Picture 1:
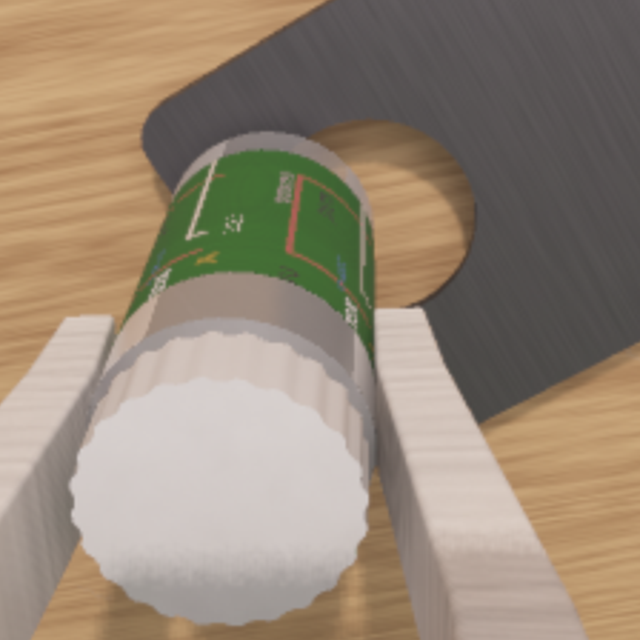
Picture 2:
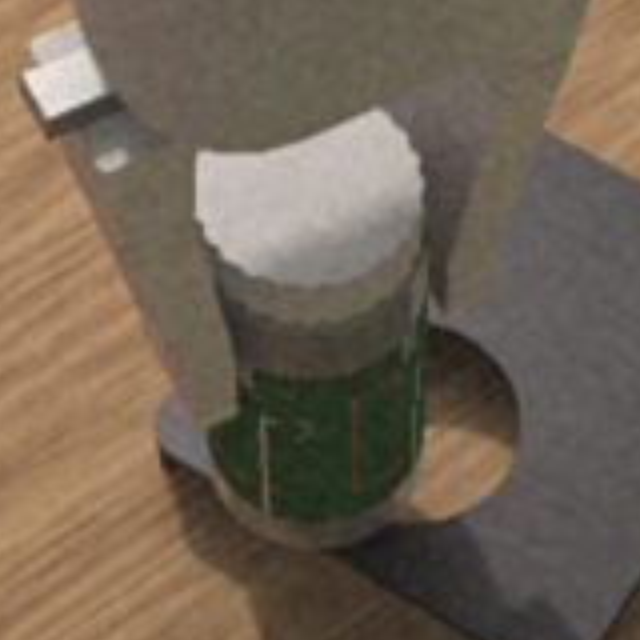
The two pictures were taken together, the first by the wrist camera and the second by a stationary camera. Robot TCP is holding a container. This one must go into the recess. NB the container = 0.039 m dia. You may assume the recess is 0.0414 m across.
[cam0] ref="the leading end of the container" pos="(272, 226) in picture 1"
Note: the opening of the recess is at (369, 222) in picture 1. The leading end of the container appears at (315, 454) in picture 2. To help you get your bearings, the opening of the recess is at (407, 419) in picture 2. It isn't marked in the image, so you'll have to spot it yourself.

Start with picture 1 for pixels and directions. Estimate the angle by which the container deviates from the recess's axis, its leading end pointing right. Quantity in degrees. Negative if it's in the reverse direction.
1
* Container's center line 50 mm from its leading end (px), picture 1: (250, 346)
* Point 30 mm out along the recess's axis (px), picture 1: (372, 286)
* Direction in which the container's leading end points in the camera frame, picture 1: [0.00, -0.44, 0.90]
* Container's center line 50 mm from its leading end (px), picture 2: (311, 319)
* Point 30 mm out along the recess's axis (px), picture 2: (410, 338)
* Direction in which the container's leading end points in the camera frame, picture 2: [0.05, 0.60, 0.80]
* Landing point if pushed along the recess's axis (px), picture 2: (315, 459)
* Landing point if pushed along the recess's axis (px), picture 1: (273, 222)
